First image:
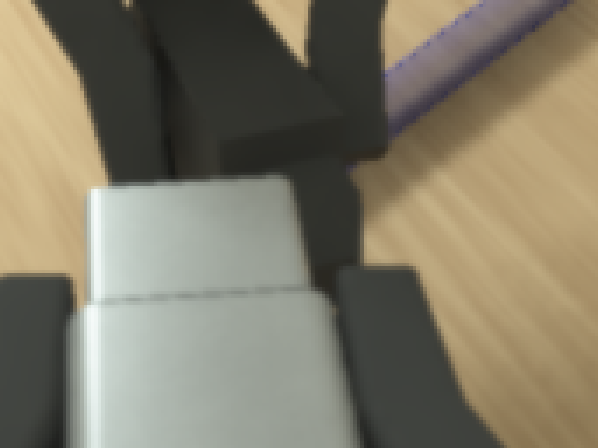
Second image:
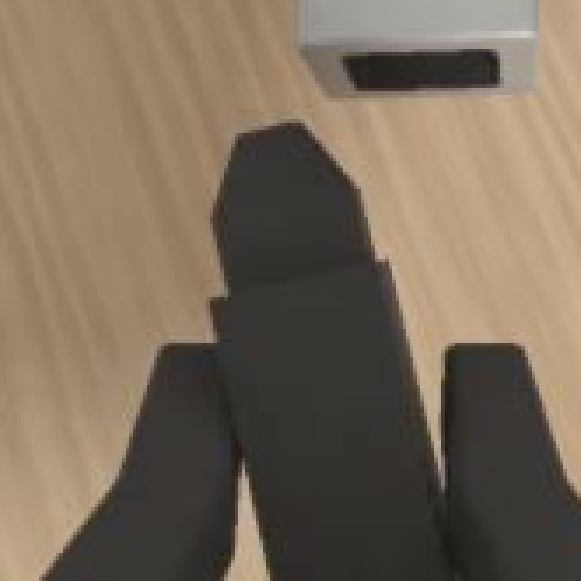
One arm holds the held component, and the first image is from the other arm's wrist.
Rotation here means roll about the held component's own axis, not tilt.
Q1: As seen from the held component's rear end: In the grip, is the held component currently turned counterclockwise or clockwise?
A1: Counterclockwise

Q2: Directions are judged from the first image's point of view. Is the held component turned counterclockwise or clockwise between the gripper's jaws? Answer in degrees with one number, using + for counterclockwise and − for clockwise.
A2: -5
